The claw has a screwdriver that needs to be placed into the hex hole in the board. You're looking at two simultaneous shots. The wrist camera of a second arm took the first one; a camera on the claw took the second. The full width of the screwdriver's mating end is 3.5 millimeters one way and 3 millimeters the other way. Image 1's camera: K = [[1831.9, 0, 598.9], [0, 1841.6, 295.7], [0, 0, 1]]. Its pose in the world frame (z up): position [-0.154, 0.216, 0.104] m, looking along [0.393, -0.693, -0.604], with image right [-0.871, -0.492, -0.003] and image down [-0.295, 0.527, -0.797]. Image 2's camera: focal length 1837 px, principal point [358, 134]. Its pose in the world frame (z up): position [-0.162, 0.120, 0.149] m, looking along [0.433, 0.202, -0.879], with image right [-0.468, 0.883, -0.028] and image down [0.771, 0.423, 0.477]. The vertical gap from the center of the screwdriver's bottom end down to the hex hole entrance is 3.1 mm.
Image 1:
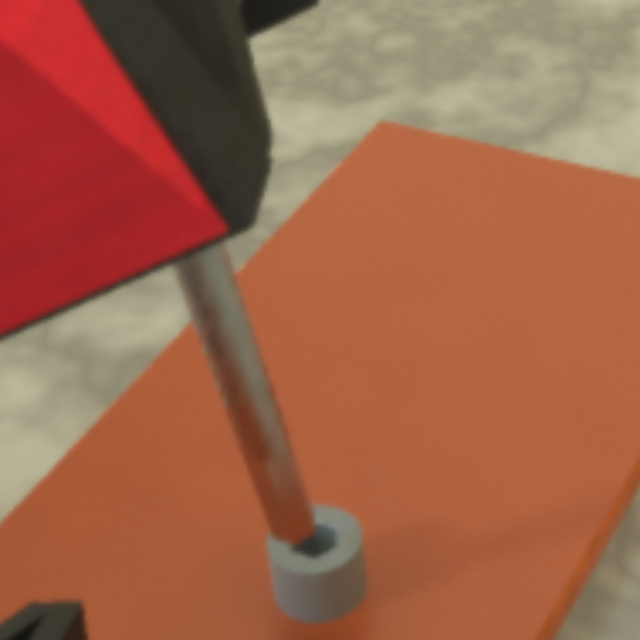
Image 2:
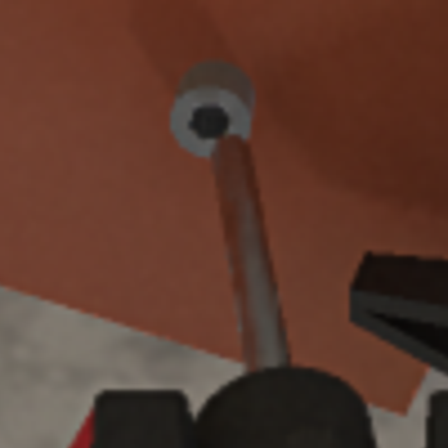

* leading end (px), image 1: [294, 527]
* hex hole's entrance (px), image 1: [314, 538]
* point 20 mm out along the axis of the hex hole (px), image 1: [285, 325]
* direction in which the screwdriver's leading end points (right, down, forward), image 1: [0.08, 0.67, 0.73]
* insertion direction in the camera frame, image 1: [0.00, 0.80, 0.60]
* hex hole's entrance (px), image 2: [210, 122]
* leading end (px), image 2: [230, 148]
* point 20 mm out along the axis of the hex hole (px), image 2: [185, 243]
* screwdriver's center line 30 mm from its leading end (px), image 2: [269, 373]
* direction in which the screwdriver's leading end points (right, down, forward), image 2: [-0.15, -0.54, 0.83]
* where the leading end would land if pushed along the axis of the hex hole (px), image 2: [233, 131]
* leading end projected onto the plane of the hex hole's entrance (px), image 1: [299, 558]

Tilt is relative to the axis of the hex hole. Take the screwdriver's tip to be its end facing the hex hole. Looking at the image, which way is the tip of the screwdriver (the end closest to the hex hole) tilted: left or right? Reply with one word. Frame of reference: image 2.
left

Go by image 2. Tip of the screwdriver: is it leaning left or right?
Left.

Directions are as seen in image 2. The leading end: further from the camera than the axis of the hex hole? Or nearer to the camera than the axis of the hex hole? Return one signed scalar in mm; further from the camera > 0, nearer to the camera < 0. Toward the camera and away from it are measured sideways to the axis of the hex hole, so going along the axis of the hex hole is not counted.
0.4

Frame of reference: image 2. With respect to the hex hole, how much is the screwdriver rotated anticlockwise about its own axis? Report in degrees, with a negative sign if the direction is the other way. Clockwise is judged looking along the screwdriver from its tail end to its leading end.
0

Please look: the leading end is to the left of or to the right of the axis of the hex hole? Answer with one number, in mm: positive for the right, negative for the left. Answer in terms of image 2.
2.1

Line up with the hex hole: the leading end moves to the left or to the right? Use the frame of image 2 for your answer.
left

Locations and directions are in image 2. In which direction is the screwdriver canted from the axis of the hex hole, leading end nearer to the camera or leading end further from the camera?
nearer

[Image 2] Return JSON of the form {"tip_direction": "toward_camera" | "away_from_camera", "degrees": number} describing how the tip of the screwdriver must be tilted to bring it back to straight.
{"tip_direction": "away_from_camera", "degrees": 2}

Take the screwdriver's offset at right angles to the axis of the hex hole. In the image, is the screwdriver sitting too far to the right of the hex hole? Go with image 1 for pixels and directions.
No

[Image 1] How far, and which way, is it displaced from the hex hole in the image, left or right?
1.3 mm left
